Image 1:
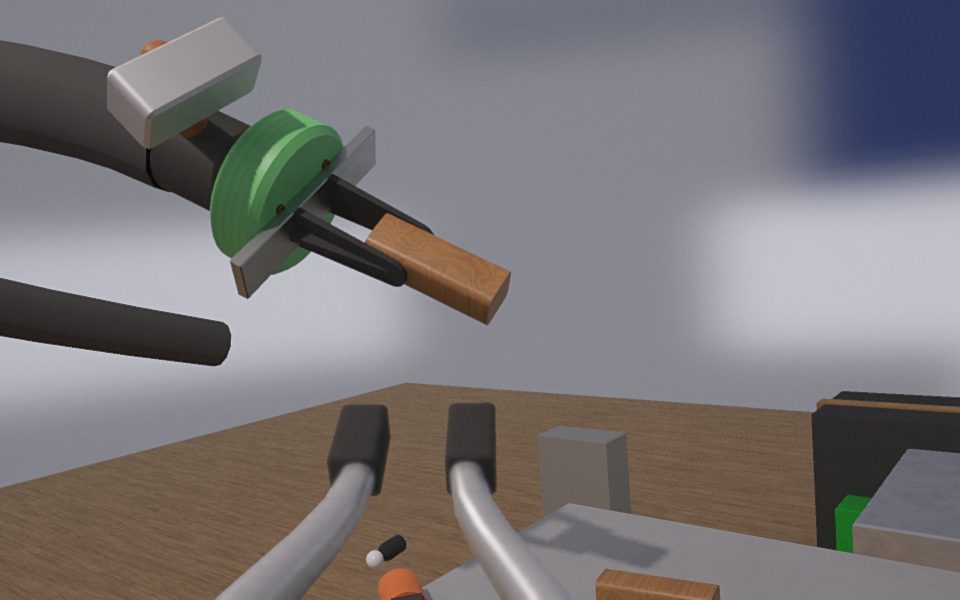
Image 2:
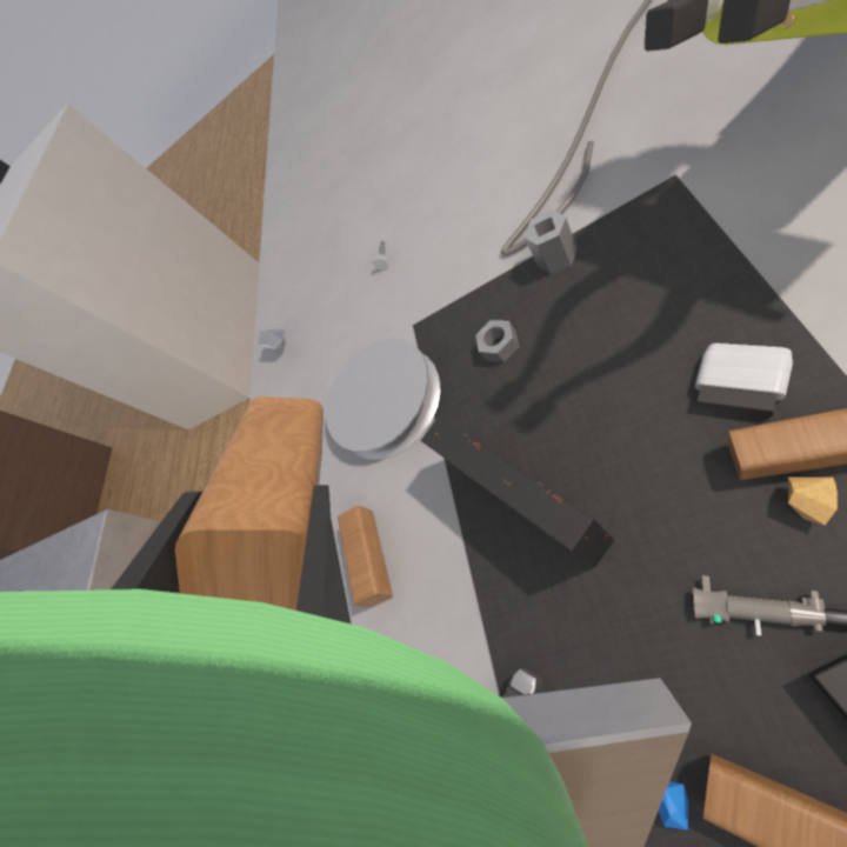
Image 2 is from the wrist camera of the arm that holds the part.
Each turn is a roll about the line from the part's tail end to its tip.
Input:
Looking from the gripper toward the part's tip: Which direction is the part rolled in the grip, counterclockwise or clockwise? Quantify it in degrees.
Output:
clockwise, 4.6°

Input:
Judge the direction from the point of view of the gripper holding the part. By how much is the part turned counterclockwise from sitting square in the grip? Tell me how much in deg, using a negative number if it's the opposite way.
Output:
-4.6
